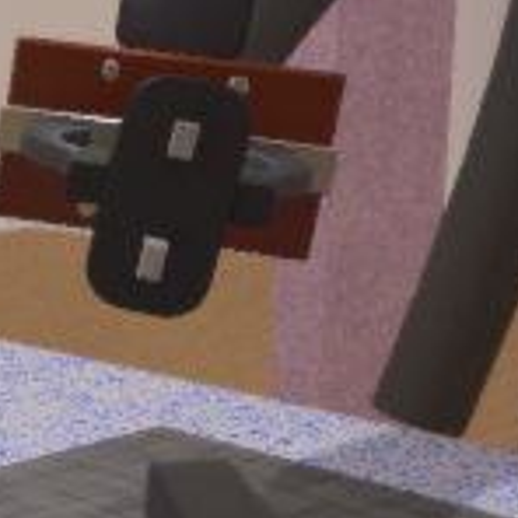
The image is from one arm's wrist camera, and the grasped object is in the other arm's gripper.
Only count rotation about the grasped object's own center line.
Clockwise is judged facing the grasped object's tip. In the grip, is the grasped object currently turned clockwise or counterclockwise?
Clockwise
